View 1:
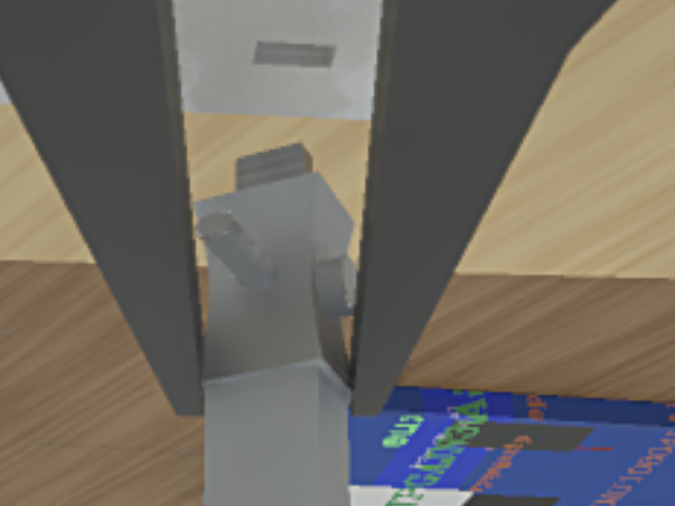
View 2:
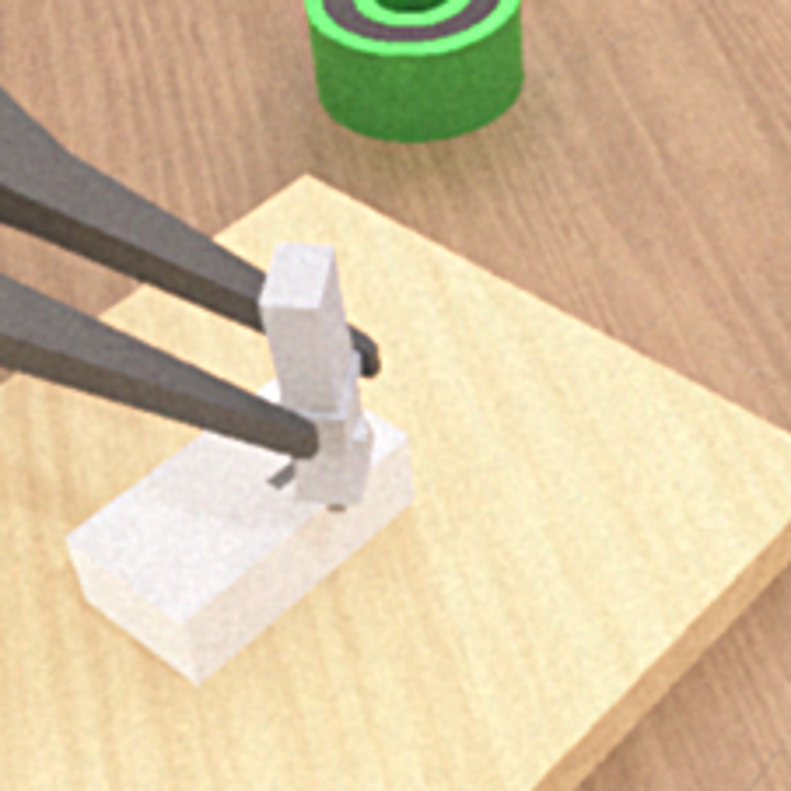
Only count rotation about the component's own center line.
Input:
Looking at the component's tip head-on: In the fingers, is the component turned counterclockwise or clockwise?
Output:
Clockwise
